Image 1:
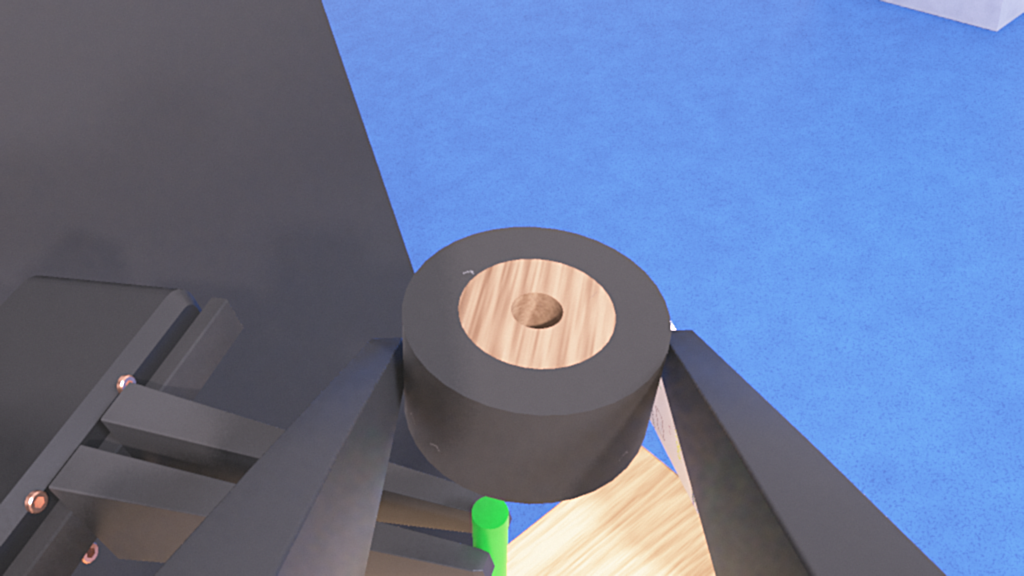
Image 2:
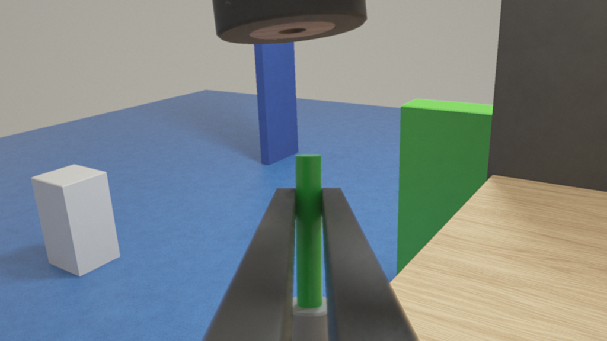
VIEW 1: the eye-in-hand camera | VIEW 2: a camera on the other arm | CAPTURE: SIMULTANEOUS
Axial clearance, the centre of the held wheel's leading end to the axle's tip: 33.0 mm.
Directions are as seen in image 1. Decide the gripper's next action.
Tilt the held wheel's rear end 3° left and 5° closer to the camera, pivoting on its leading end. Shift the held wheel 6.0 mm left and 2.3 mm closer to the camera. Then slide it straight on.

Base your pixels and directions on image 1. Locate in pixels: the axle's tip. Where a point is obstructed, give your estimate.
[490, 512]

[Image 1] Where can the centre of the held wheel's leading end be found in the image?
[526, 403]

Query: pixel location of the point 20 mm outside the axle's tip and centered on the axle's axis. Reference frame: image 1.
[490, 456]

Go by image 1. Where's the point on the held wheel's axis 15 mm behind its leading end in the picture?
[533, 340]

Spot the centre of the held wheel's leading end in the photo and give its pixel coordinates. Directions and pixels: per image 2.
[292, 31]

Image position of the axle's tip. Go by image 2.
[308, 155]

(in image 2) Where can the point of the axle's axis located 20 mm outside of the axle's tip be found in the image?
[307, 78]

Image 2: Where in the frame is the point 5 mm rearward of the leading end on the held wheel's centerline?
[290, 12]

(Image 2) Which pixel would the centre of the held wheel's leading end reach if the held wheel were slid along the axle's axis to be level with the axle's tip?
[293, 153]

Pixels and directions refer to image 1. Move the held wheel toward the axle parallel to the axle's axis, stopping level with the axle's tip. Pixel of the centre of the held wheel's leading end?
[521, 502]

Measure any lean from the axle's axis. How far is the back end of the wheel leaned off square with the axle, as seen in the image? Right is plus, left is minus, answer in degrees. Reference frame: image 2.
-6°
